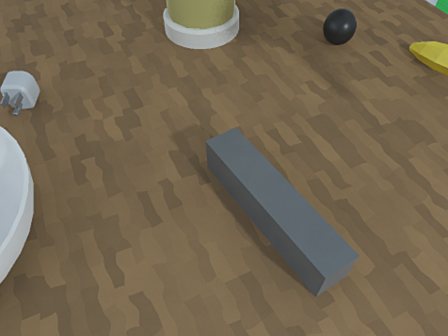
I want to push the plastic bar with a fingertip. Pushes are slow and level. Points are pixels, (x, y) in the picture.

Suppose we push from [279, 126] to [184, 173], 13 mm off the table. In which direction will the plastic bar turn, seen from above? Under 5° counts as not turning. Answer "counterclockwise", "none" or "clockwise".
counterclockwise

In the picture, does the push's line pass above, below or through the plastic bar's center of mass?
Above it

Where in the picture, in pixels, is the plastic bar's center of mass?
[272, 204]
